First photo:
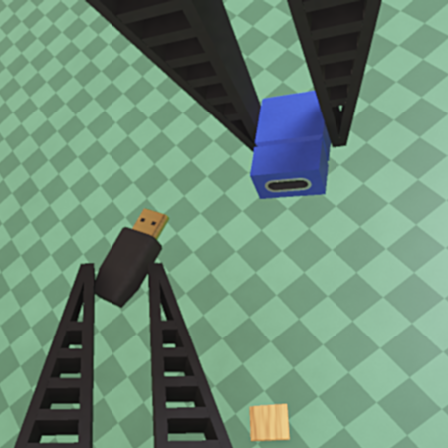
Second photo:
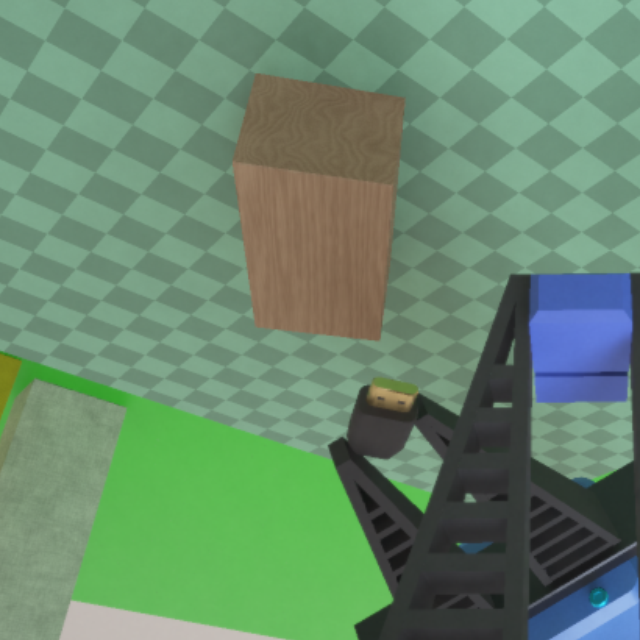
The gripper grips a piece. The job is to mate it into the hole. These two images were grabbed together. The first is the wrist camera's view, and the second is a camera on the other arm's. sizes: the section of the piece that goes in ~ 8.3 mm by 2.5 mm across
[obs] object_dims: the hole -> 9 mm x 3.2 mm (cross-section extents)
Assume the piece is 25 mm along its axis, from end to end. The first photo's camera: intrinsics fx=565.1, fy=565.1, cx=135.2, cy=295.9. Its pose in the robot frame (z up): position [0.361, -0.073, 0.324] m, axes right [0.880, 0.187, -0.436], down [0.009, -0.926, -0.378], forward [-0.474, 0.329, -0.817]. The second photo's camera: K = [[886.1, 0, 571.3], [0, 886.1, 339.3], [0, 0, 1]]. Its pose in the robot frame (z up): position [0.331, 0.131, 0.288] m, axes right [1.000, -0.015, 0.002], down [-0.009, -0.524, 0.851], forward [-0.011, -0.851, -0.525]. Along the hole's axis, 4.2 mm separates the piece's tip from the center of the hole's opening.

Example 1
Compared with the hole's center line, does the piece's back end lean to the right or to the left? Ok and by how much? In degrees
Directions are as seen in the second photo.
Left, 20°
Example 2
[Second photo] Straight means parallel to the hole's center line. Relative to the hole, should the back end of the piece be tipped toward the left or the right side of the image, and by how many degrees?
Toward the right side, 20 degrees
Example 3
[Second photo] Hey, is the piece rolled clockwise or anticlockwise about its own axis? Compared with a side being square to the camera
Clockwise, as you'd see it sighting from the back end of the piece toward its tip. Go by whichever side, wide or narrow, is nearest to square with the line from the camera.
Clockwise
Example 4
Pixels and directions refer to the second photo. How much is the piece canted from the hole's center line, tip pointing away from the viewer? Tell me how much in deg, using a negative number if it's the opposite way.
-6
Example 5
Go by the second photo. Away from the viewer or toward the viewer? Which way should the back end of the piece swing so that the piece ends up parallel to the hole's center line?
Toward
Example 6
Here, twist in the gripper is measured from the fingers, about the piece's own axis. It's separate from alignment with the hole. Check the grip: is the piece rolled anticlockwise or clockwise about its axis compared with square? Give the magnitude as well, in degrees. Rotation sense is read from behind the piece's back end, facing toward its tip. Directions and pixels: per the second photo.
Anticlockwise, 34°
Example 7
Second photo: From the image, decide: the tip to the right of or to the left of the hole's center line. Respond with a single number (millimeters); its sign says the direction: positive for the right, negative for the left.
-31.7
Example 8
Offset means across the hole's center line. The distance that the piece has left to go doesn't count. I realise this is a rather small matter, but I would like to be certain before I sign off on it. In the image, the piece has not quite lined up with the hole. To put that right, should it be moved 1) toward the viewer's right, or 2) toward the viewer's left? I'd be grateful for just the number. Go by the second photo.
1
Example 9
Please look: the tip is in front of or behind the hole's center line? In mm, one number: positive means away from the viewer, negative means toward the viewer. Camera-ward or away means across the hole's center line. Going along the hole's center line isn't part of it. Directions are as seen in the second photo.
8.0
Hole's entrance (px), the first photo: [287, 185]
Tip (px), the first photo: [157, 213]
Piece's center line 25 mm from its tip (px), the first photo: [107, 297]
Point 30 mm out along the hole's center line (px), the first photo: [271, 305]
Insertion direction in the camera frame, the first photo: [0.21, -0.90, 0.37]
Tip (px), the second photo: [395, 385]
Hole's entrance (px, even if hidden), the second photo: [581, 378]
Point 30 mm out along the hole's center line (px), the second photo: [582, 459]
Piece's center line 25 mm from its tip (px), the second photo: [372, 444]
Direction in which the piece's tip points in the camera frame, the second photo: [0.34, -0.51, -0.79]
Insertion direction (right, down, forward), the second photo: [-0.01, -0.57, -0.82]
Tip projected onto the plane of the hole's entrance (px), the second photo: [391, 372]
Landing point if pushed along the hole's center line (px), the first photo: [160, 199]
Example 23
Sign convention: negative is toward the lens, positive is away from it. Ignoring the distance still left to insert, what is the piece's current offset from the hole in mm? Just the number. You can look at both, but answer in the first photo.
14.6
